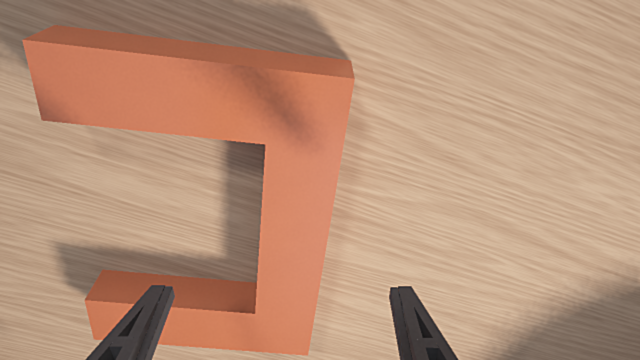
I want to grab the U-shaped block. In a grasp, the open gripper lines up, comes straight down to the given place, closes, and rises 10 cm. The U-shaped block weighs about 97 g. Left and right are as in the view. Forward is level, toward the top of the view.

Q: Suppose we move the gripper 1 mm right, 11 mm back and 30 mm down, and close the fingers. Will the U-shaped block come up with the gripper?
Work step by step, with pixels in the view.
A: Open fingertips: (206, 249) and (377, 250)
Their height above the table: 19 mm
Way in: clear.
Between the pads: nothing. They close 2 mm short of it.
Answer: No
